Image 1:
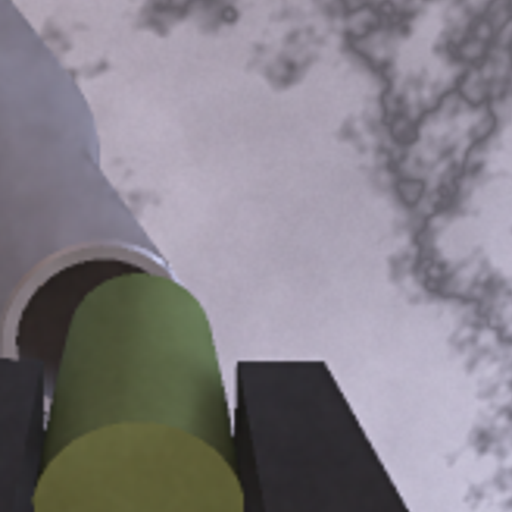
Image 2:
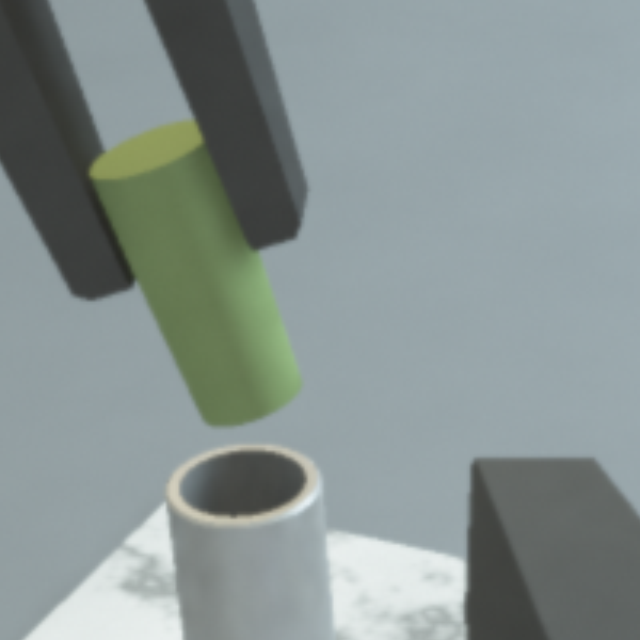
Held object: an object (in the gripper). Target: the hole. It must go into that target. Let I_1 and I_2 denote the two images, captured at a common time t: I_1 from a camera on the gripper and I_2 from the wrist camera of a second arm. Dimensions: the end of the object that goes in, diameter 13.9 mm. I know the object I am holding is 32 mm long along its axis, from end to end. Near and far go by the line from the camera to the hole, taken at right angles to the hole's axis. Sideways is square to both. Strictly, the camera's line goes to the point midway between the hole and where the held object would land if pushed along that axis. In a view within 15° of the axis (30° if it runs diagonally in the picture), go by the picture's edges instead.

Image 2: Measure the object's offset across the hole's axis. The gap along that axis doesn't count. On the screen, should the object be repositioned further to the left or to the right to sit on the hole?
It should be repositioned further to the left.

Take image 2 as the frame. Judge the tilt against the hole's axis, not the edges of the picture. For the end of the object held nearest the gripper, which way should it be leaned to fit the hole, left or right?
right

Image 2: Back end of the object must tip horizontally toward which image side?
Right

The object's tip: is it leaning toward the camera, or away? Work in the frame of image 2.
toward

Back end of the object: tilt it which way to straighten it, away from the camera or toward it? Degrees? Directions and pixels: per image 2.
Toward the camera, 5°

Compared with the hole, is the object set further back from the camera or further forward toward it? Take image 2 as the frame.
Further back

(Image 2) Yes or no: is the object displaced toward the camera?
No

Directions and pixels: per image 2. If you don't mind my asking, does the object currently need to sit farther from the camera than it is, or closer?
closer
